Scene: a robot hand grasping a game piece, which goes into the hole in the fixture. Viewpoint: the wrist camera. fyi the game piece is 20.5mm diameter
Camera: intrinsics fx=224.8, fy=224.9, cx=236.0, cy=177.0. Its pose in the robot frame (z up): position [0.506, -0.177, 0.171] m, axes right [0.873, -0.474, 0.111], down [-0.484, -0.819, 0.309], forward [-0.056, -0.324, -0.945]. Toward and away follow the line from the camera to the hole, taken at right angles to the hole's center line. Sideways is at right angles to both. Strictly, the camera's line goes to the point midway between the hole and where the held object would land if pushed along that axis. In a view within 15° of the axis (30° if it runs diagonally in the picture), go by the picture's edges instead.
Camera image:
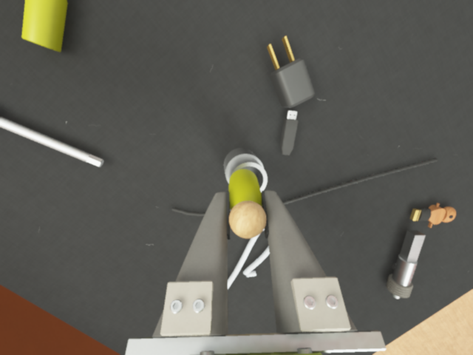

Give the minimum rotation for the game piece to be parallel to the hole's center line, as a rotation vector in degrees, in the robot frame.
[2, 5, 0]

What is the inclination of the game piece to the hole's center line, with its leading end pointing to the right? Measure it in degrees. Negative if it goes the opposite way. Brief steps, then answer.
Leading end at [243, 182]
50 mm back along its center line: [247, 215]
If it were straight, that would be at [256, 214]
The difference has a component of 9.1 px to the left
At about 1.94 px/mm, that's 9.1 / 1.94 = 4.7 mm
Its back end leans asin(4.7 / 50) = 5° that way, so its leading end points to the right
Answer: +5

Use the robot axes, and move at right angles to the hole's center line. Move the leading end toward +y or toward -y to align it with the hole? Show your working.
Move to the right ≈ 4.2 mm, along [1.00, -0.08, 0.00]
Move away from the viewer ≈ 1.7 mm, along [-0.08, -1.00, 0.00]
y: 4.2 × -0.08 + 1.7 × -1.0 = -2.0 mm
Answer: -y

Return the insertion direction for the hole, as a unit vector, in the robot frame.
[0.00, 0.00, -1.00]
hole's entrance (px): [248, 180]
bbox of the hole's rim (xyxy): [233, 166, 263, 194]
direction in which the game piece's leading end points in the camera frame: [-0.01, -0.32, 0.95]
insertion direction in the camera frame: [-0.11, -0.31, 0.94]
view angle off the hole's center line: 21°
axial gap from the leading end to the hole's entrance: 2.6 mm
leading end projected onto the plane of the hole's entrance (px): [242, 181]
